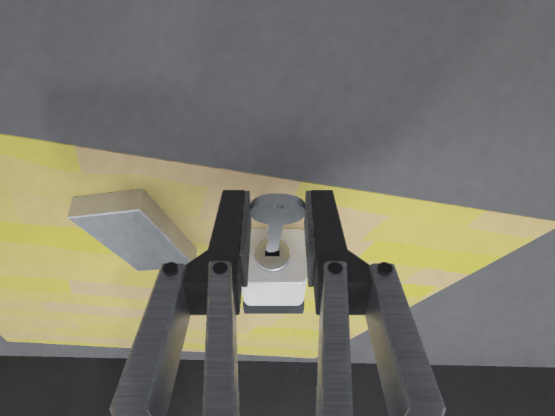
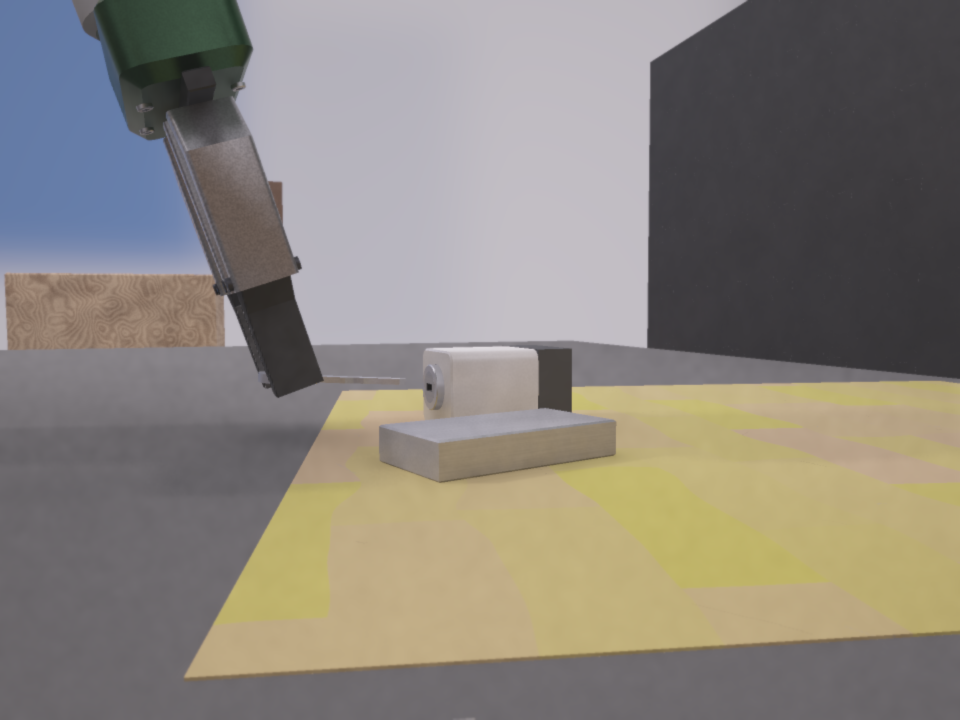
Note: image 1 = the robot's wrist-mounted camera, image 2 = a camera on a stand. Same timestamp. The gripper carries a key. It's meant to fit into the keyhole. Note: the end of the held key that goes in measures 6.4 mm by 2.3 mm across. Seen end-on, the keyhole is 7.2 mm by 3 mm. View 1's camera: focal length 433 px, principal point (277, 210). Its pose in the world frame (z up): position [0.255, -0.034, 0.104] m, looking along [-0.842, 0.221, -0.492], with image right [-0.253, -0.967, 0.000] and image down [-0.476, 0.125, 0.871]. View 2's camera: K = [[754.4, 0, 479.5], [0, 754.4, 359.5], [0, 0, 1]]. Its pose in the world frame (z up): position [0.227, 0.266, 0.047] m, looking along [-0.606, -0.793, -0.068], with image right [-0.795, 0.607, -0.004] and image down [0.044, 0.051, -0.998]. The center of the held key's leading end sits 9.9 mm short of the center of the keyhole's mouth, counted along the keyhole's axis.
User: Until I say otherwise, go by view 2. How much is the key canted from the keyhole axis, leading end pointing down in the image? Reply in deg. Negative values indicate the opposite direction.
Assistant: 4
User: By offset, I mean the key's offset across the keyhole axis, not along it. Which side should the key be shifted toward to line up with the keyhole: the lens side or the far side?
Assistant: the far side
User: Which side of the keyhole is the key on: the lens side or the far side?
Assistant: the lens side
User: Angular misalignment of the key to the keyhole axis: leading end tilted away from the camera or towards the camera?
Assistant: towards
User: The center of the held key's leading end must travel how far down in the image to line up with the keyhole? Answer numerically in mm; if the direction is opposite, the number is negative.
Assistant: 2.6
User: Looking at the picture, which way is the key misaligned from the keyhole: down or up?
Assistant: Up
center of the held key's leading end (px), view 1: (270, 250)
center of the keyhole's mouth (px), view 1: (272, 253)
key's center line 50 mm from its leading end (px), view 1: (278, 203)
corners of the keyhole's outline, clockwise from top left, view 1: (265, 250), (279, 250), (279, 256), (264, 256)
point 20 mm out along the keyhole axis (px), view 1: (271, 235)
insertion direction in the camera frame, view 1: [0.00, 0.49, 0.87]
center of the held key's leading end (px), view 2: (405, 381)
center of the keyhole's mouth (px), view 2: (429, 387)
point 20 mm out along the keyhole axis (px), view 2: (379, 389)
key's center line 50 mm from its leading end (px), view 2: (272, 377)
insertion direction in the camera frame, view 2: [0.92, -0.03, 0.38]
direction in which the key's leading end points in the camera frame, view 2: [0.95, 0.04, 0.32]
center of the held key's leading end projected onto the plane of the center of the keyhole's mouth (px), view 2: (429, 380)
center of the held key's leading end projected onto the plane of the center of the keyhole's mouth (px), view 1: (270, 258)
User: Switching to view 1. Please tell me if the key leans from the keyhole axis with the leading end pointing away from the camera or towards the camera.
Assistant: away
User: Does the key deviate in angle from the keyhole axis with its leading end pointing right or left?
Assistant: left
